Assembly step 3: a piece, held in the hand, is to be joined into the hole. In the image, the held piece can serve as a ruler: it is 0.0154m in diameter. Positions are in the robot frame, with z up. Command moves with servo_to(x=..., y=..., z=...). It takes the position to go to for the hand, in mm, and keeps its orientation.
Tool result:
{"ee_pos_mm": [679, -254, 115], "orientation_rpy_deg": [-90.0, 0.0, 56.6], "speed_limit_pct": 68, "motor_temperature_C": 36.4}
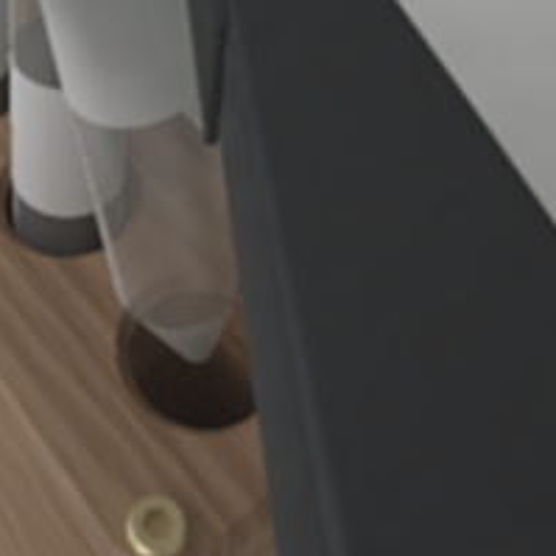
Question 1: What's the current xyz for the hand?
[679, -254, 115]
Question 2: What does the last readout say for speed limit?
68%
